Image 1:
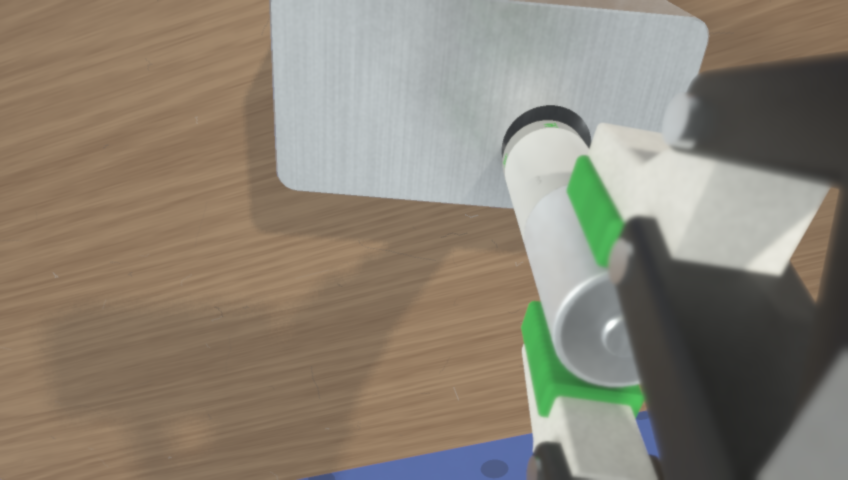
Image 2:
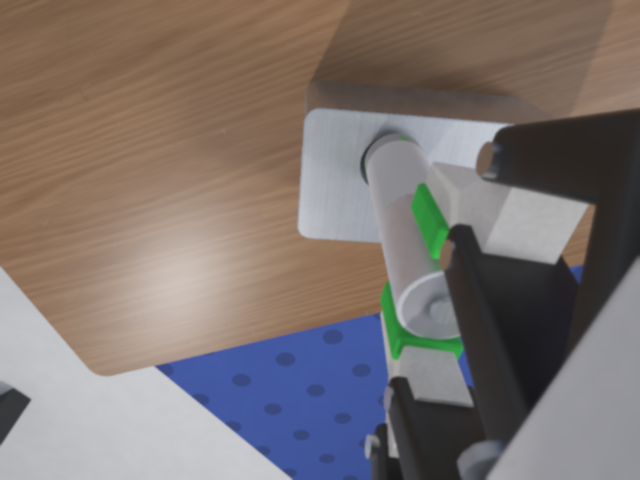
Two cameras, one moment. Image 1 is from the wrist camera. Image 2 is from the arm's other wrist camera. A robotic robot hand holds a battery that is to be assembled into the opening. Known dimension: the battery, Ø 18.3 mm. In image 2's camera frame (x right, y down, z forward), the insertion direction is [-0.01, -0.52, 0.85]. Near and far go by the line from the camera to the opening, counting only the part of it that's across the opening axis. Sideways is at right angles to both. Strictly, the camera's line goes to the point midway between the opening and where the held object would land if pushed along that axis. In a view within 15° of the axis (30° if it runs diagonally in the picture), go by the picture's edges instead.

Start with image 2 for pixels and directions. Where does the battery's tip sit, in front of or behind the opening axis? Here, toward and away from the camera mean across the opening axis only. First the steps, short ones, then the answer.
Image 2: tip at (394, 160), opening at (390, 164)
Image 1: tip at (543, 160), opening at (546, 148)
Let g be the gap along the axis, d the offset away from image 2's camera, and s the offset to the right in image 2
s ≈ 1.5 mm
In image 2 it looks -0.6 mm out along the axis: 0.4 g + 0.92 d - 0.01 s = -0.6
In image 1 it looks 2.3 mm out along the axis: 0.41 g - 0.91 d + 0.04 s = 2.3
Solving: g = 2.1 mm, d = -1.5 mm
Answer: in front
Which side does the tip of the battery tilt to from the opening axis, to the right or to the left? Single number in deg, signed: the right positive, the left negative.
2
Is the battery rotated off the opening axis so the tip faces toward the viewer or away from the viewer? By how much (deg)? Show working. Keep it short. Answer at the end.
If it were straight, the battery would be seen about 23° from end-on
It's seen about 27° from end-on
Its tail end leans 27 - 23 = 4° away from the viewer, so its tip points toward the viewer
Answer: 4° toward
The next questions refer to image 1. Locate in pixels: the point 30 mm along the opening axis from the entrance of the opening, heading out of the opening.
(570, 212)
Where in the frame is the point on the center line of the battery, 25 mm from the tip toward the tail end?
(565, 205)
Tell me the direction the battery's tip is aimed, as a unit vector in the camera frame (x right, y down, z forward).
[0.01, -0.45, 0.90]
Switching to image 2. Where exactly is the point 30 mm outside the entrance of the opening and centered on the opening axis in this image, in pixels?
(408, 207)
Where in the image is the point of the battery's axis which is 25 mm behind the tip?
(408, 201)
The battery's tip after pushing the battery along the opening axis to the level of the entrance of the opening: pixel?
(392, 158)
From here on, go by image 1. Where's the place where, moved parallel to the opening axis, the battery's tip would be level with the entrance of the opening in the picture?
(542, 157)
